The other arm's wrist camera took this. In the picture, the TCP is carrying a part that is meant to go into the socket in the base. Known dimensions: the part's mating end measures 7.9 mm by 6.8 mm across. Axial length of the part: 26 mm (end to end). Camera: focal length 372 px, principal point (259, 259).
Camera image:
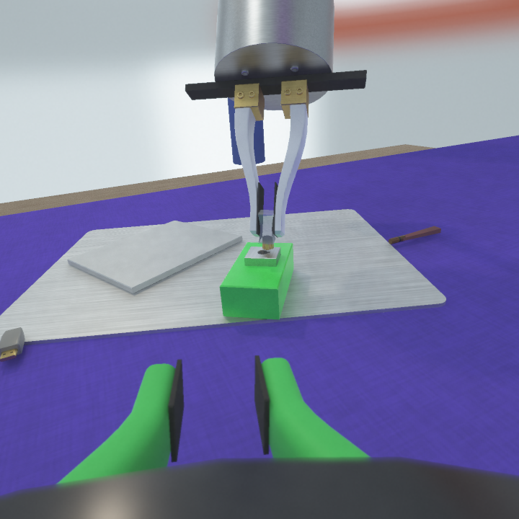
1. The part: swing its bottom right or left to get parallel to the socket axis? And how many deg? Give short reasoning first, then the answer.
Bottom at (267, 248)
20 mm back along its center line: (267, 221)
If it were straight, that would be at (265, 221)
The difference has a component of 1.4 px right
At about 1.47 px/mm, that's 1.4 / 1.47 = 1.0 mm
Its top leans asin(1.0 / 20) = 3° that way, so its bottom points left
Final answer: right, 3 deg
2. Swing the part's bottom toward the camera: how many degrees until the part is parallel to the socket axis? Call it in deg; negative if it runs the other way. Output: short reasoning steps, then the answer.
If it were straight, the part would be seen about 67° from end-on
It's seen about 67° from end-on
Its top leans 67 - 67 = 0°
Final answer: 0
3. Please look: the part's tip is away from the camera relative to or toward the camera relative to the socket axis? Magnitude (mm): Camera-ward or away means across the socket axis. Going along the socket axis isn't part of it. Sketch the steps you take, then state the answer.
Bottom at (267, 248), socket at (262, 252)
Gap along the axis ≈ 2.0 mm
Pushed straight in, it lands at (267, 250)
Its miss has a component of 1.0 px away from the camera
Scale that way ≈ 0.56 px/mm
Offset = 1.0 / 0.56 = 1.8 mm
Final answer: away, 1.8 mm
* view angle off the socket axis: 67 deg
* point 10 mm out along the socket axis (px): (261, 238)
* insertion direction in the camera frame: [0.06, 0.91, 0.41]
